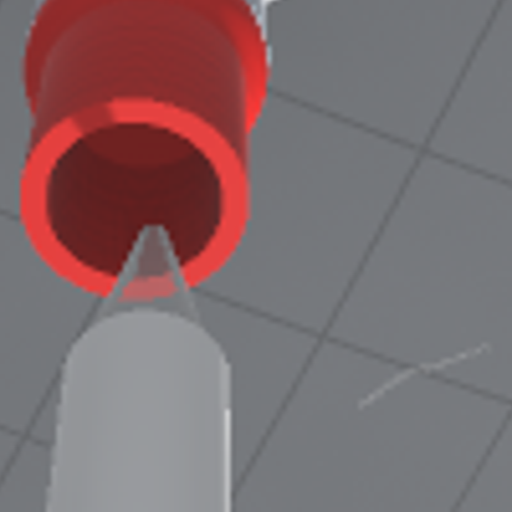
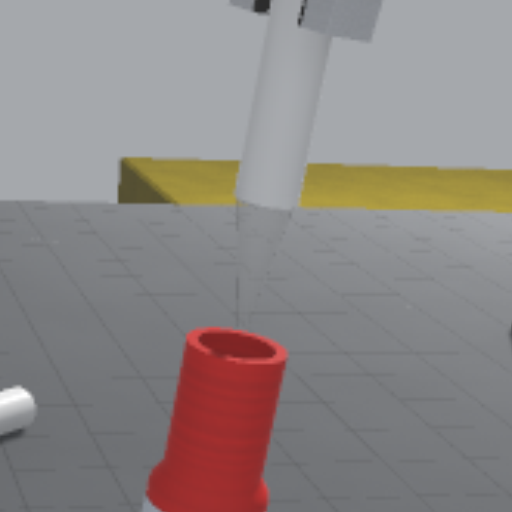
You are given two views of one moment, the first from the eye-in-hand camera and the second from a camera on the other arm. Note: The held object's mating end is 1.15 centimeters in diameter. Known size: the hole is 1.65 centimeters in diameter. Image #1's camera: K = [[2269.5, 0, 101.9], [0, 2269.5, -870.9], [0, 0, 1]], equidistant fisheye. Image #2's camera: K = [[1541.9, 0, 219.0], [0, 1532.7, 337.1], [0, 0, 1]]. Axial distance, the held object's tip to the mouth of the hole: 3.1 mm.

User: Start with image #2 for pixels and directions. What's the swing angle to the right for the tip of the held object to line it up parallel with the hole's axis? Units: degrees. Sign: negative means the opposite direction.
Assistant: -0.1
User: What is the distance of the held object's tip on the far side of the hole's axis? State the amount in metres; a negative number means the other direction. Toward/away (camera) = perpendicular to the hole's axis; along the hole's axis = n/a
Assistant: 0.003
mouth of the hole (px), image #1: x=134, y=201
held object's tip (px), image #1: x=153, y=235
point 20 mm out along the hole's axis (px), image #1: x=125, y=298
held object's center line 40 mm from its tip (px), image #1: x=141, y=458
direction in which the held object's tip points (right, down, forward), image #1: [0.04, 0.03, 1.00]
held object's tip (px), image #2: x=241, y=327
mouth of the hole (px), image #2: x=237, y=345
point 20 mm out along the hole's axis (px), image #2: x=255, y=253
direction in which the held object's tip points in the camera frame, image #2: [-0.18, 0.94, 0.30]
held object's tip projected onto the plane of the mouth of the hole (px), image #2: x=238, y=341
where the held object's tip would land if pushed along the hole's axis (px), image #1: x=154, y=221
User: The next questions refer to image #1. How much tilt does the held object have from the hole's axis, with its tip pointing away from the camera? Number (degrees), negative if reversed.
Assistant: -0.3
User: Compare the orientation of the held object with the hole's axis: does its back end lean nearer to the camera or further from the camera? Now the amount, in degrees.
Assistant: further, 0.3 degrees
